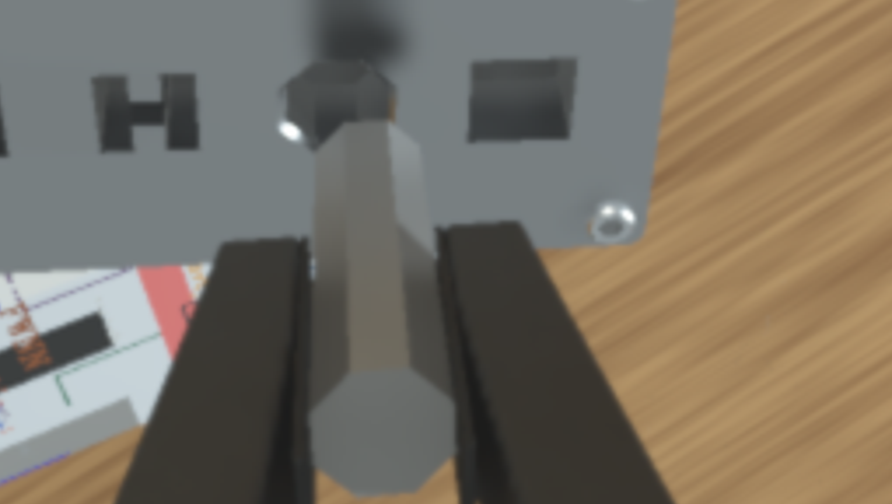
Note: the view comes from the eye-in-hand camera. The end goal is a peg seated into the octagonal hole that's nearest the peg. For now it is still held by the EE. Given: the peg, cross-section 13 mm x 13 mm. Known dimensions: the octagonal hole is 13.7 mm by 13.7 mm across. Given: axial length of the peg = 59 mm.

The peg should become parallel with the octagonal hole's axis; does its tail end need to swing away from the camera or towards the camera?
Away

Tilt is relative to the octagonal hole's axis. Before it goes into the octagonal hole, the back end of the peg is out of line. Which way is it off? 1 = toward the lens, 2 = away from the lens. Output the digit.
1

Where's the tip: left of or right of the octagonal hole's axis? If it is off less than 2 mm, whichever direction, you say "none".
Right
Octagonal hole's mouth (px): [337, 107]
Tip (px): [368, 169]
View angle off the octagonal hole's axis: 40.0°
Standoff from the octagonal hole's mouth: 12.3 mm
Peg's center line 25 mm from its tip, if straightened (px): [378, 319]
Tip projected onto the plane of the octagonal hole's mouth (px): [364, 106]
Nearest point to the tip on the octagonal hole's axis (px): [340, 170]
